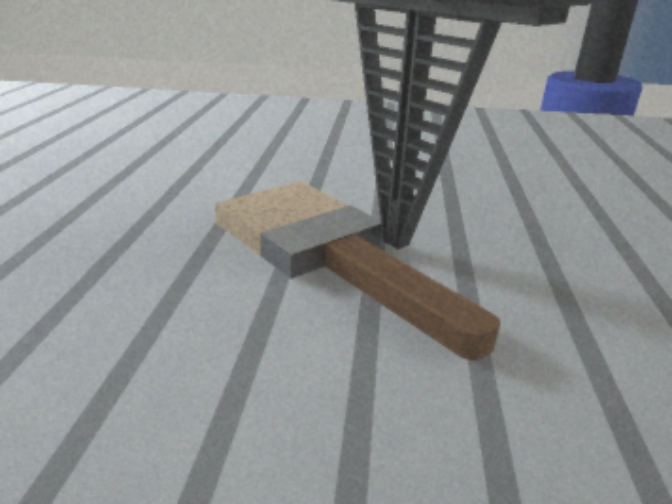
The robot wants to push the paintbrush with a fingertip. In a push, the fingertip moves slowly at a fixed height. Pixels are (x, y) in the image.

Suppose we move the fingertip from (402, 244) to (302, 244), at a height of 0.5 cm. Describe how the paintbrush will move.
It slides along with almost no turn.
